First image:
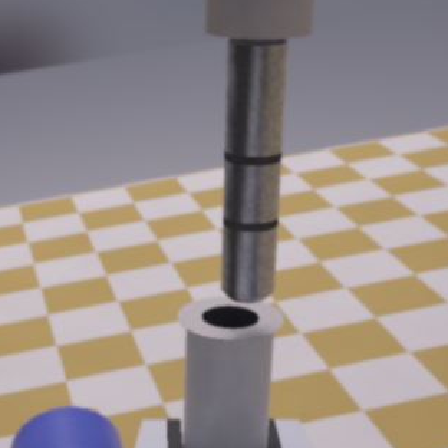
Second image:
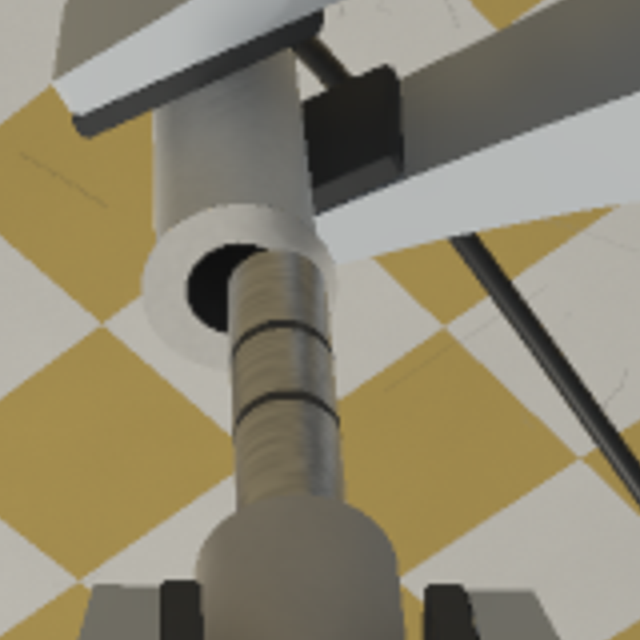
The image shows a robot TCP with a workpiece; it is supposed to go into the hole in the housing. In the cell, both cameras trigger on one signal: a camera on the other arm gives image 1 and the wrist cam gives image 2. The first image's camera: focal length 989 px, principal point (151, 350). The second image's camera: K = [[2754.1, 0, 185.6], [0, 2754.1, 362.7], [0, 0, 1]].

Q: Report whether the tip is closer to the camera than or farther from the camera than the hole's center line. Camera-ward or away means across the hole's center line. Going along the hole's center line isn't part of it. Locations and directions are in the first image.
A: closer

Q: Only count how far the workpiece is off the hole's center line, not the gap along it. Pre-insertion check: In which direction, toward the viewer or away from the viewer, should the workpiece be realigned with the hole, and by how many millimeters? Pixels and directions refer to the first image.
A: Away from the viewer, 3.2 mm

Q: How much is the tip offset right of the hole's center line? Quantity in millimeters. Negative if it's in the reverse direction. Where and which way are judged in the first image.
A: +1.9

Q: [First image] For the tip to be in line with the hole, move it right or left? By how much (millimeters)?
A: left, 1.9 mm
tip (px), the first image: (247, 296)
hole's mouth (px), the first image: (230, 317)
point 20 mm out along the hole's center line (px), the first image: (237, 157)
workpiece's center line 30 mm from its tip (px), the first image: (258, 31)
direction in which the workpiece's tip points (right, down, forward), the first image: [0.00, 0.90, 0.43]
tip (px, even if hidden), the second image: (276, 284)
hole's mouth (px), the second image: (239, 289)
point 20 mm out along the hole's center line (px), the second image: (251, 464)
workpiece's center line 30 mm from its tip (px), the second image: (296, 576)
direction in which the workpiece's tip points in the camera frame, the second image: [-0.01, -0.56, 0.83]
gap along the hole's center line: 4.2 mm
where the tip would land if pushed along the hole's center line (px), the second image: (273, 250)
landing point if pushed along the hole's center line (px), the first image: (245, 328)

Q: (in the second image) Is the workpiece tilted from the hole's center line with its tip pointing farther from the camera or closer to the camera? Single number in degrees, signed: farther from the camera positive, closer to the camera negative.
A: -1

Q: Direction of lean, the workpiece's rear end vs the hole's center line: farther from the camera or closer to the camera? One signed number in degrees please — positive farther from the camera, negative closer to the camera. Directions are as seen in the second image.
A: +1
